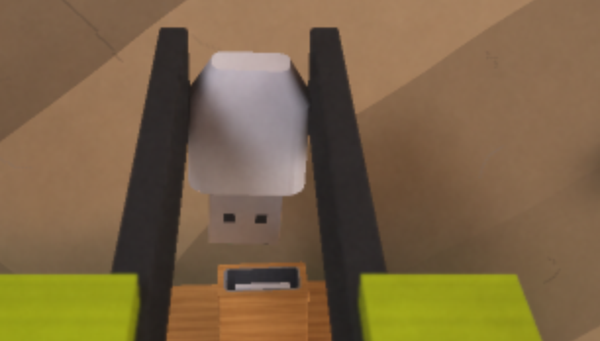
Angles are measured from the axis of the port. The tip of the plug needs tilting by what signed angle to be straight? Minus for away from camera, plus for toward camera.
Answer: +2°
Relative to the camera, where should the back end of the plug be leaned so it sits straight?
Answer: Away from the camera
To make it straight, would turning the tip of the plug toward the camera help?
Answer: Yes
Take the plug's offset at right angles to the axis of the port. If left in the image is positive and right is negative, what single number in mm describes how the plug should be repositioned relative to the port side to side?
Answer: -3.0 mm
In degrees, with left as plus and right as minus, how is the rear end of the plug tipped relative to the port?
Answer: -3°
